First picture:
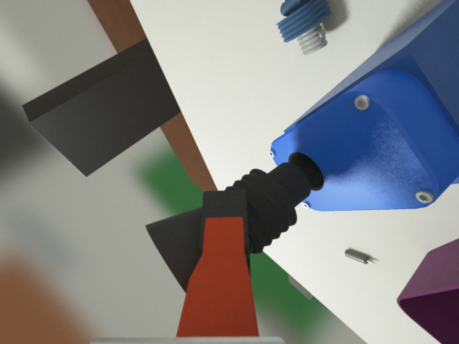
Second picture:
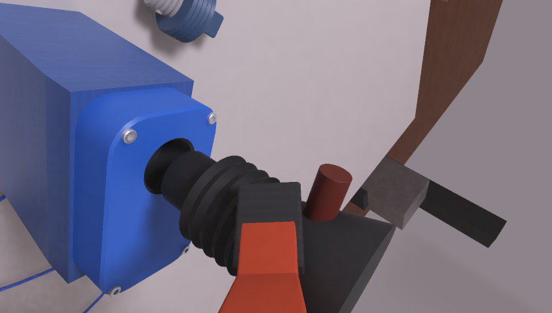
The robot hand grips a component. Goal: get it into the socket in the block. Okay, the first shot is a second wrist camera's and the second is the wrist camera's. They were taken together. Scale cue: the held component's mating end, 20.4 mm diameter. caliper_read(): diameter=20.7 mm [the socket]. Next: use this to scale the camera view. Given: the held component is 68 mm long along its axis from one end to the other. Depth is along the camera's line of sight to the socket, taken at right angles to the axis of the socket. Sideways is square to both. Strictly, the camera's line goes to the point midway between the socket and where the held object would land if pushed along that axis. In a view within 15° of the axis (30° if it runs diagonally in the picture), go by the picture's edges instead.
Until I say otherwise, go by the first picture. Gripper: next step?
It's lined up and straight, so slide it straight in.

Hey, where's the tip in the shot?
(295, 179)

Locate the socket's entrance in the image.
(305, 171)

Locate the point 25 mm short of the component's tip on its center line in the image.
(256, 208)

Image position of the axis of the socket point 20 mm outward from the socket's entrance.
(275, 194)

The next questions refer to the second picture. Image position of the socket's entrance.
(170, 166)

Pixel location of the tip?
(183, 175)

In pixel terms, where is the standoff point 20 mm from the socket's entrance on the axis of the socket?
(210, 194)

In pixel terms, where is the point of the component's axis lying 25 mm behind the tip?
(237, 212)

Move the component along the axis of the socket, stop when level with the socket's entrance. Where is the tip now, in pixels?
(170, 166)

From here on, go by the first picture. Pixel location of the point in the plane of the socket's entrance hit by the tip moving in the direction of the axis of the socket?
(305, 171)
